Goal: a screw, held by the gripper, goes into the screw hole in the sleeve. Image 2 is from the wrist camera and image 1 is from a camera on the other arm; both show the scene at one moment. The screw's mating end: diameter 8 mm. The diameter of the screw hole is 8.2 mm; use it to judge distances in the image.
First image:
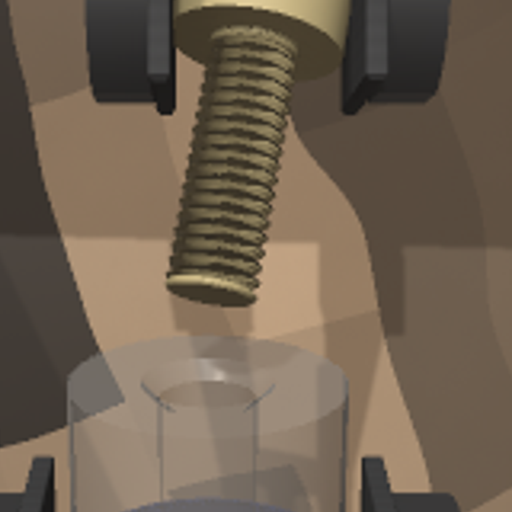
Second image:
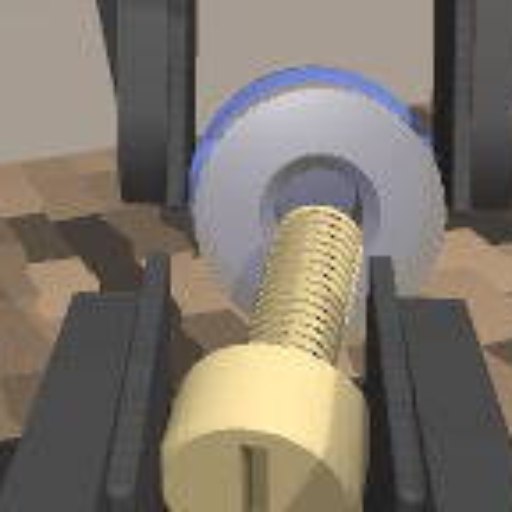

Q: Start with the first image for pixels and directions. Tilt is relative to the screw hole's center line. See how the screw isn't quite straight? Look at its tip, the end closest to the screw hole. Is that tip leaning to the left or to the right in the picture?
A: Left

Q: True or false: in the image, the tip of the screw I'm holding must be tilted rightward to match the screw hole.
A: True

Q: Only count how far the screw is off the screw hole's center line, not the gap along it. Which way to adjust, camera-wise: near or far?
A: Near.

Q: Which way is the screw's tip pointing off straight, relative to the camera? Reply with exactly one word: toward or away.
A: toward

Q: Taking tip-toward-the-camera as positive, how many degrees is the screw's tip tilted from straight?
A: 31 degrees
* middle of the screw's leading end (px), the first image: [210, 295]
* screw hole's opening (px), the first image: [207, 381]
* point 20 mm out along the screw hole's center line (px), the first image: [207, 143]
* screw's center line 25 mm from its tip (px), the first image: [260, 16]
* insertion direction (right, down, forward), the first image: [0.00, 0.95, 0.32]
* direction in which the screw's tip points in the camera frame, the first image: [-0.17, 0.96, -0.21]
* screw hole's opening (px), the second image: [320, 214]
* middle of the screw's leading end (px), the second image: [320, 239]
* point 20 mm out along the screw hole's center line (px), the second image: [327, 245]
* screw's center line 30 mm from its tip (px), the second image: [255, 497]
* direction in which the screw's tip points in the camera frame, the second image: [0.19, -0.52, 0.83]
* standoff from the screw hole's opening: 7.1 mm
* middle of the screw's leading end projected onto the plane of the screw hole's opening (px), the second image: [317, 228]
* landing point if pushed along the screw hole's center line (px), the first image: [210, 376]

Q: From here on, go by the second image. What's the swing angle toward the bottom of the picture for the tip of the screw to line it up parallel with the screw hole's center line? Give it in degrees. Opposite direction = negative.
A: +30
